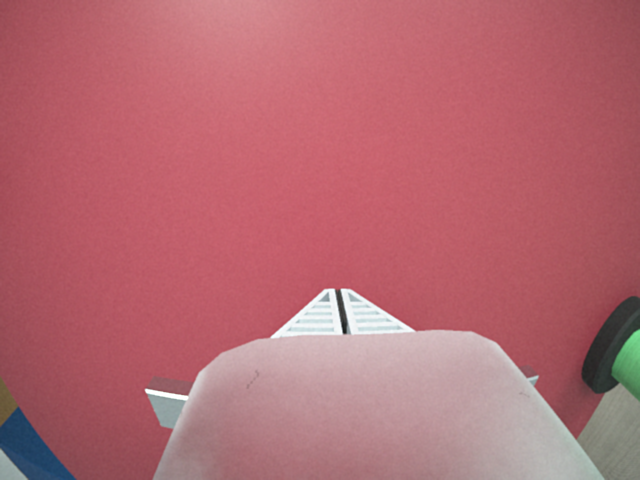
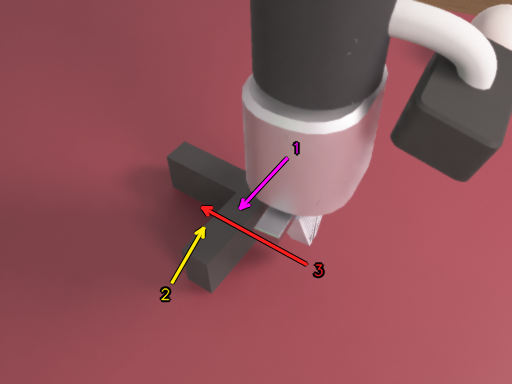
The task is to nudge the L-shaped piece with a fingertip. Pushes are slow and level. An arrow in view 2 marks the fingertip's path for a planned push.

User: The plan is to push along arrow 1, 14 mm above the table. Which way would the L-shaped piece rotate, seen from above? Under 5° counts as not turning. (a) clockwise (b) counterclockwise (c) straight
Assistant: a
